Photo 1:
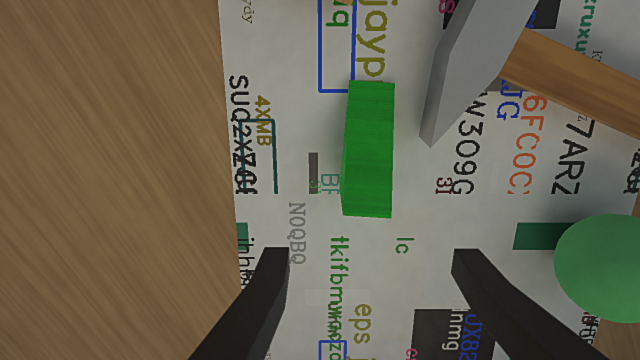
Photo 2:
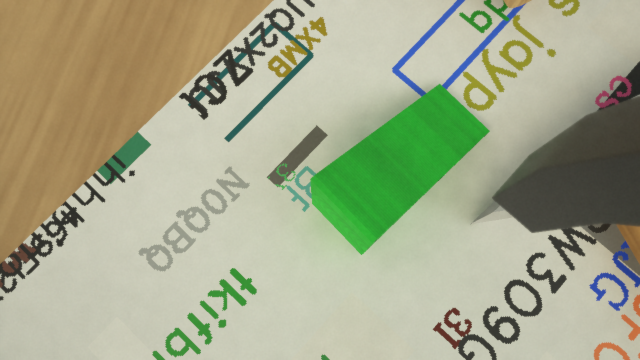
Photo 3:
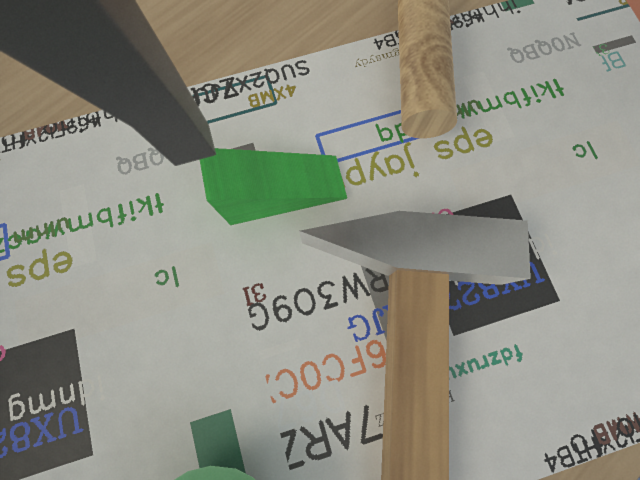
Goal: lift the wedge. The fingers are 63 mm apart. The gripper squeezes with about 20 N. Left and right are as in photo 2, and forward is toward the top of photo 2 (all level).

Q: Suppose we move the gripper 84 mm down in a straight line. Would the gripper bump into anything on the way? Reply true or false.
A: false
